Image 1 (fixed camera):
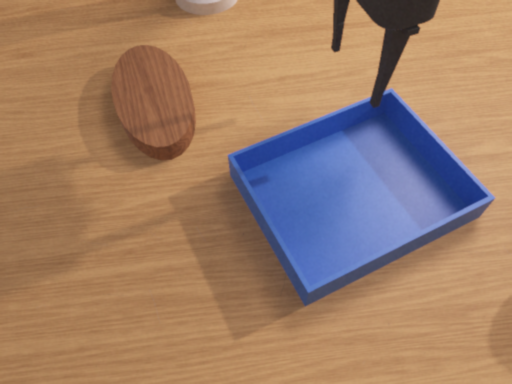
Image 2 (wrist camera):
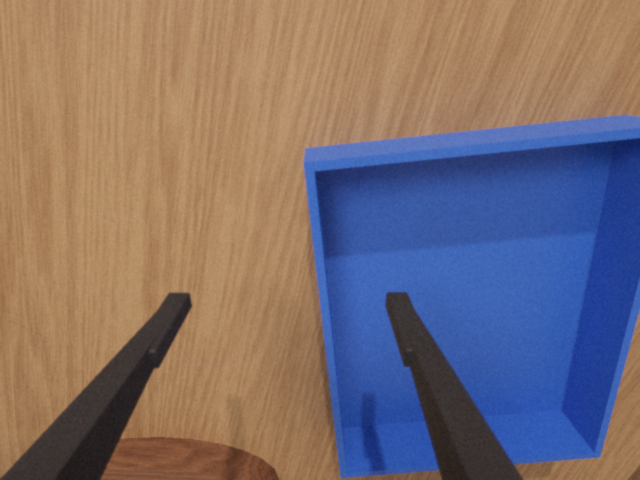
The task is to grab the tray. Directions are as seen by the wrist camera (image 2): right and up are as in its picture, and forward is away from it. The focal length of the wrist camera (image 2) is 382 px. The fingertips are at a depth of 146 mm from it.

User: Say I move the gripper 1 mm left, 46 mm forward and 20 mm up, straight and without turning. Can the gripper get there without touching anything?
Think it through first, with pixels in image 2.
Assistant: Path of the gripper's tip: (288, 299) to (295, 246)
Height above the table: 63 mm to 13 mm
Nothing is in the way.
Answer: Yes.
